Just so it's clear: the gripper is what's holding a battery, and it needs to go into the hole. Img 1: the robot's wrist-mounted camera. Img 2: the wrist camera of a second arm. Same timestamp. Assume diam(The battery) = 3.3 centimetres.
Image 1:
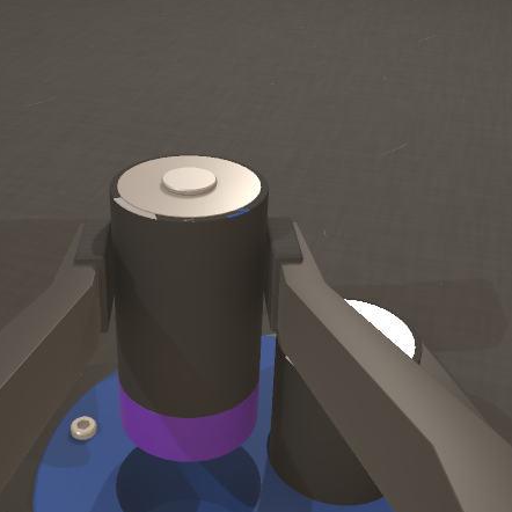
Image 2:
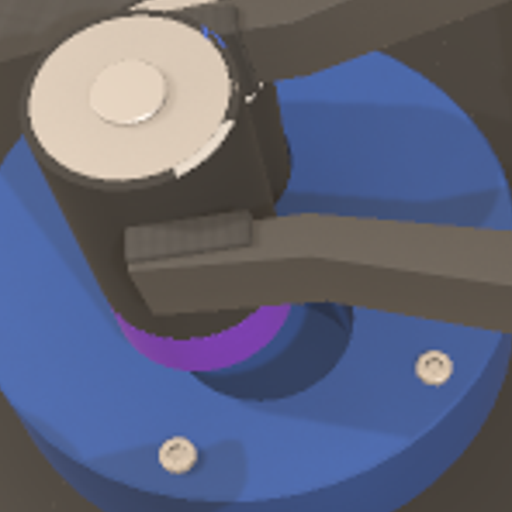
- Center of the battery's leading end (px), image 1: [188, 413]
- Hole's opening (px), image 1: [188, 481]
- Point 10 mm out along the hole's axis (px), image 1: [188, 450]
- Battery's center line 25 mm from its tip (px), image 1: [189, 327]
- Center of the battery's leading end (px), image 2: [204, 292]
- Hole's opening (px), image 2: [263, 319]
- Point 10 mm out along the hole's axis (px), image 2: [257, 295]
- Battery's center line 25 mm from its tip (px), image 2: [177, 221]
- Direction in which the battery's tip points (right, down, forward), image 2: [0.03, 0.44, 0.90]
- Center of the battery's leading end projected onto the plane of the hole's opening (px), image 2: [214, 323]
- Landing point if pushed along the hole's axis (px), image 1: [189, 451]
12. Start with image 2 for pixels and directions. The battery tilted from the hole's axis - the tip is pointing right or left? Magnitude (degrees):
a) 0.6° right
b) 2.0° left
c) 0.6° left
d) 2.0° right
d
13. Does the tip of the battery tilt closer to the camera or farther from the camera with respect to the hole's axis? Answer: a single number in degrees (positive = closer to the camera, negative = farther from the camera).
0.7
